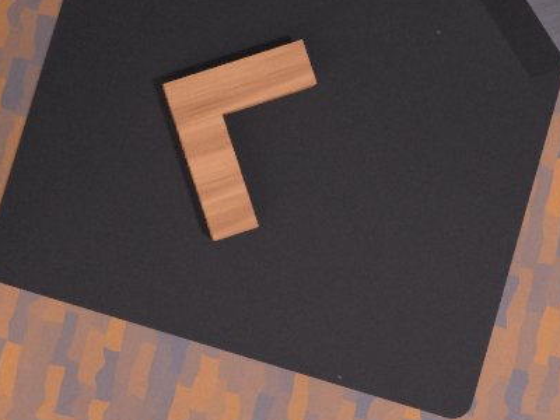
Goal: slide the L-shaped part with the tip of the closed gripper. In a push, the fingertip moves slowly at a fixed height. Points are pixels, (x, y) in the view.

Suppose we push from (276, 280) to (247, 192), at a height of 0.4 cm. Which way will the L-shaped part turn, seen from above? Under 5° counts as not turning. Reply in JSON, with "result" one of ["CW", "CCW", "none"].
{"result": "none"}
